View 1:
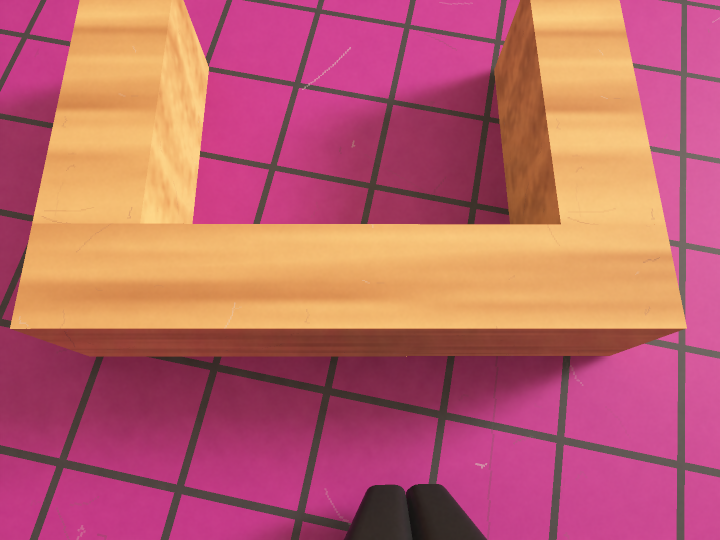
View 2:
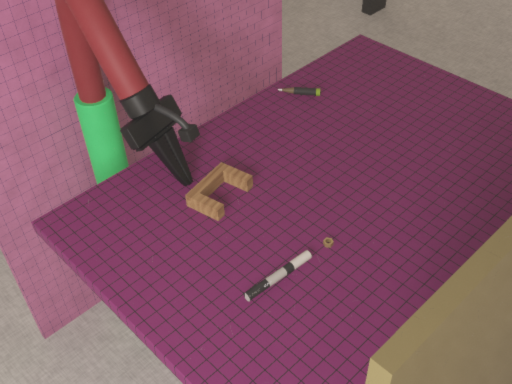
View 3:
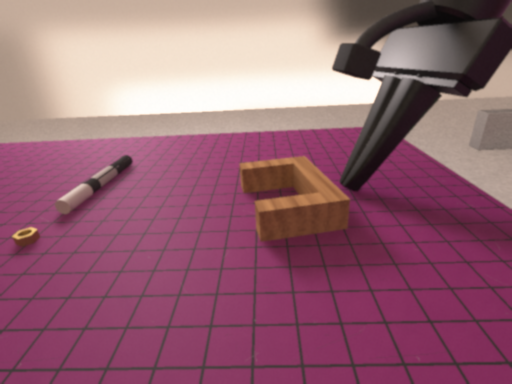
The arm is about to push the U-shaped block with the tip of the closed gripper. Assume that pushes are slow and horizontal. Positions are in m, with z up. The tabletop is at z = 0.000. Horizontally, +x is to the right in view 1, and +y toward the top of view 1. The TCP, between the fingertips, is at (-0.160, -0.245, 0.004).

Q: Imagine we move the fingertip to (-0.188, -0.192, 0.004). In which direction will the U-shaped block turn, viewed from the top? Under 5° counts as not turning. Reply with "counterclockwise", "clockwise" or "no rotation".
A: clockwise

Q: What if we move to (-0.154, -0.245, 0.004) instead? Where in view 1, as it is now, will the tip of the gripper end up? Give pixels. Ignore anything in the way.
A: (434, 520)
